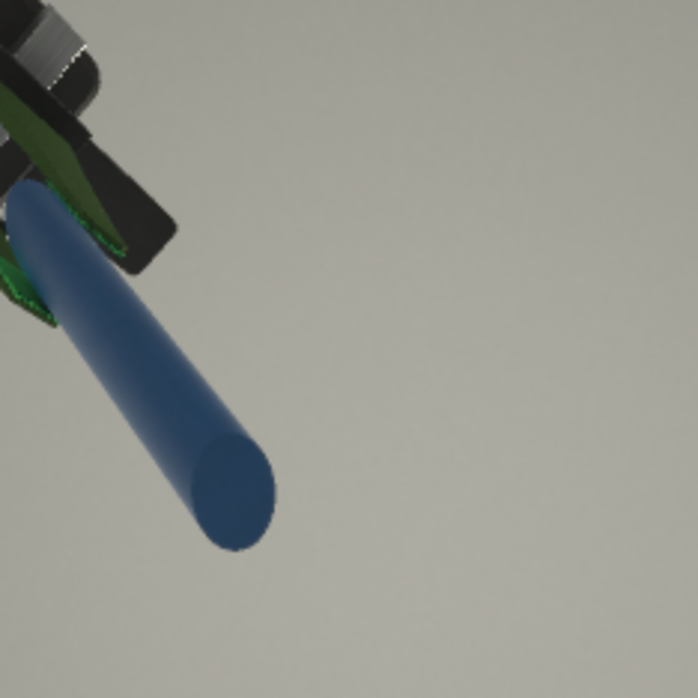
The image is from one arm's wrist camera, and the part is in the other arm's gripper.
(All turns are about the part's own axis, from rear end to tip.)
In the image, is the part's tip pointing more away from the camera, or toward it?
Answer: toward
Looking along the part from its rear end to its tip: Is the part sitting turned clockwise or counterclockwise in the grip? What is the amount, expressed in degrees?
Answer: counterclockwise, 31.2°
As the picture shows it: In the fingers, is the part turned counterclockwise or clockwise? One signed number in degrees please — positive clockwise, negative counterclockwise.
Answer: 31.2
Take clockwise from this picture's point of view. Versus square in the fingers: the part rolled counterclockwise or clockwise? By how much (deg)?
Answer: clockwise, 31.2°
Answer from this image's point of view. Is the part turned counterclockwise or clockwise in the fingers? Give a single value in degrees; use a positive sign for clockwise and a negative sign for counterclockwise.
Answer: 31.2
